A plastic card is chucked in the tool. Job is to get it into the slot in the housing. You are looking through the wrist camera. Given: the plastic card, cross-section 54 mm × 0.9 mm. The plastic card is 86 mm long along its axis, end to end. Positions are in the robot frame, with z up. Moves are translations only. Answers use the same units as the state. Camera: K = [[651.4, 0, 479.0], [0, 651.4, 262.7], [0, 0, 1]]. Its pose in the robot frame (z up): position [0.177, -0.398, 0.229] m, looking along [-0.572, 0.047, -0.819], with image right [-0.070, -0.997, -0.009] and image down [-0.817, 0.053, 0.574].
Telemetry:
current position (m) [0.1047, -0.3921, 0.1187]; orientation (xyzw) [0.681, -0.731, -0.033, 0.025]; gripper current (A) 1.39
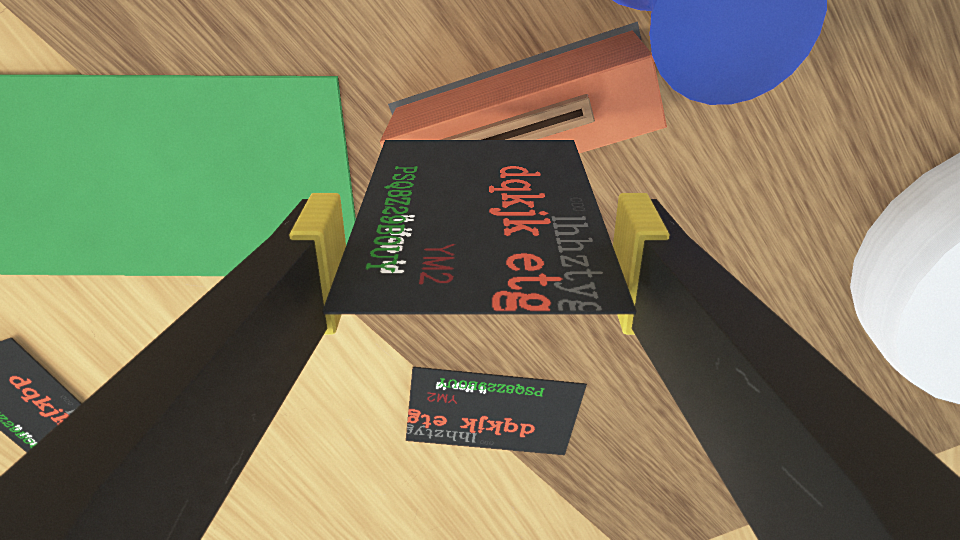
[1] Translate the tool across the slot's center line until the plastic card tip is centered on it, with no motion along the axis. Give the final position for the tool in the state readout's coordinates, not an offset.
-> [0.0992, -0.3963, 0.1192]
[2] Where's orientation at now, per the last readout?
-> [0.681, -0.731, -0.033, 0.025]
